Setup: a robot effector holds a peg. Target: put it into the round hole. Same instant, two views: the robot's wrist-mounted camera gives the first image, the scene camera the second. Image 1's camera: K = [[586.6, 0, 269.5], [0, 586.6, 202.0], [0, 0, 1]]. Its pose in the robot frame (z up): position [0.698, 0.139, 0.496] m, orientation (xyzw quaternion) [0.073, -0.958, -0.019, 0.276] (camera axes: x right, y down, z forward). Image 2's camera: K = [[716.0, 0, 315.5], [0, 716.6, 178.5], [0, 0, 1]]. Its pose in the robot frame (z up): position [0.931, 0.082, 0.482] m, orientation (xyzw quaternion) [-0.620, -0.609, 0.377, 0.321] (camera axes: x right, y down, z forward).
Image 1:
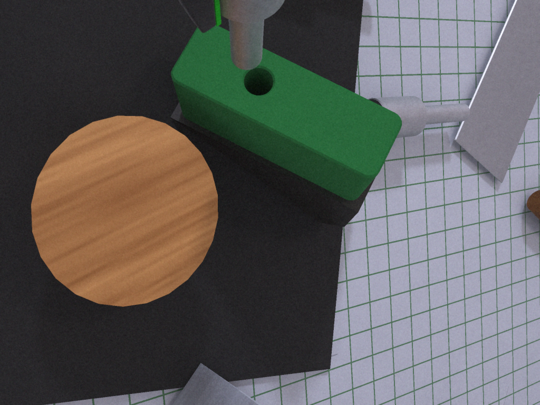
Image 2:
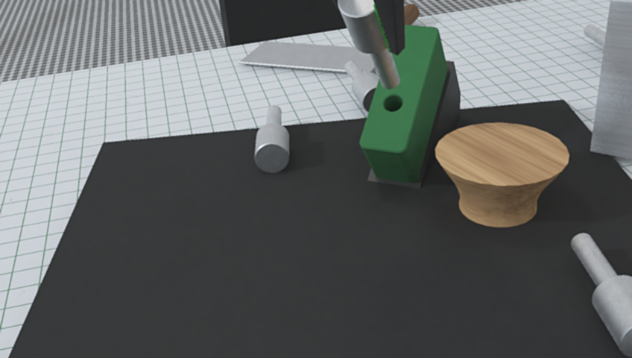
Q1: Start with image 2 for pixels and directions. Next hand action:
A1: Shift the peg 2 mm left and 4 mm to the far side. Then push it straight in.
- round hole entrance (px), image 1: [258, 80]
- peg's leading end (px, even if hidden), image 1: [246, 57]
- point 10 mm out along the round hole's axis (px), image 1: [259, 67]
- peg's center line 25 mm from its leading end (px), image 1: [246, 10]
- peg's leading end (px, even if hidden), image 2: [391, 82]
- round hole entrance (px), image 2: [393, 102]
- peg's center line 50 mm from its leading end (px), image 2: [366, 14]
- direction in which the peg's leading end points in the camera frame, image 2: [0.29, 0.44, 0.85]
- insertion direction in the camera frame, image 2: [0.29, 0.44, 0.85]
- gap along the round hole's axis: 22 mm
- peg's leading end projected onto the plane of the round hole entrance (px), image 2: [400, 107]
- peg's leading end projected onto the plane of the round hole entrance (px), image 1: [246, 88]
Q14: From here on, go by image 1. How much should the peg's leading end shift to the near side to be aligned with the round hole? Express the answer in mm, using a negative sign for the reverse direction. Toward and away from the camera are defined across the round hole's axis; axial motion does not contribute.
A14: -3
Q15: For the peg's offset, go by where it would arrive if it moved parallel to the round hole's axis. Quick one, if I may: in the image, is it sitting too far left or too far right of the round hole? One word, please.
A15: left
